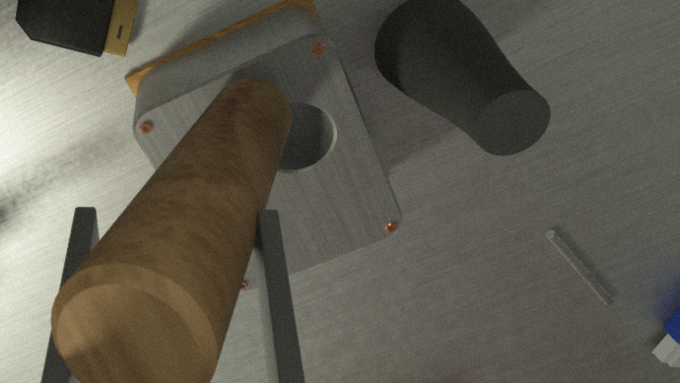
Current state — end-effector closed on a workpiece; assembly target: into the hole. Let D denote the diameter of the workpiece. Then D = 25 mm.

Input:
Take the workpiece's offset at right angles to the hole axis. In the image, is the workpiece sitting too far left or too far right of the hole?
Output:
Left

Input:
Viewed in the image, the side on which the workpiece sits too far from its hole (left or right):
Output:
Left

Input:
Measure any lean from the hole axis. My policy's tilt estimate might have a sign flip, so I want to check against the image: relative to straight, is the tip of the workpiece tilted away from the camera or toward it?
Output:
The tip is tilted away from the camera.

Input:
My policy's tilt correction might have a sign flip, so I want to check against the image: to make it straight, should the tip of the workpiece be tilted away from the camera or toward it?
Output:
The tip should be tilted toward the camera.

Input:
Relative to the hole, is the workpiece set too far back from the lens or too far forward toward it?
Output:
Too far forward toward the lens, 15.5 mm.

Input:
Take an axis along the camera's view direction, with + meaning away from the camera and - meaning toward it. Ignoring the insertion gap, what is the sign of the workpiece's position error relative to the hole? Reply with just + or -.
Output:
-

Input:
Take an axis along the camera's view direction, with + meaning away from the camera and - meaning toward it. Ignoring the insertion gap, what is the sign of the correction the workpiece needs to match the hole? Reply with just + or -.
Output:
+

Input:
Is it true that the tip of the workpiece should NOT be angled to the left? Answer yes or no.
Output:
no

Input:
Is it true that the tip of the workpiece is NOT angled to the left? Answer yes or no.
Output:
yes
